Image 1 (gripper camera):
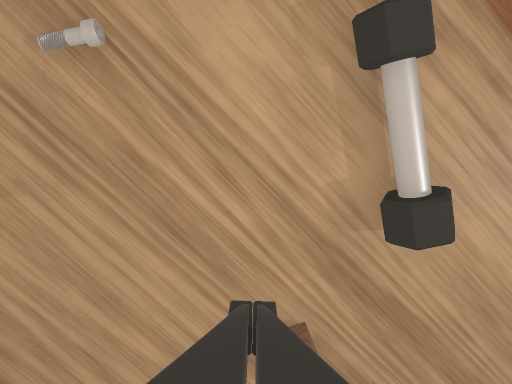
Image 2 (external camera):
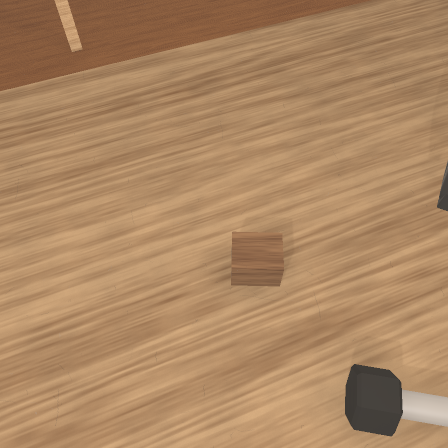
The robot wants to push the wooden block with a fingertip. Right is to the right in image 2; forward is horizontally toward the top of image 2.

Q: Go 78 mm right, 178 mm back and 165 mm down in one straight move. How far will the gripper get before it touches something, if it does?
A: About 181 mm
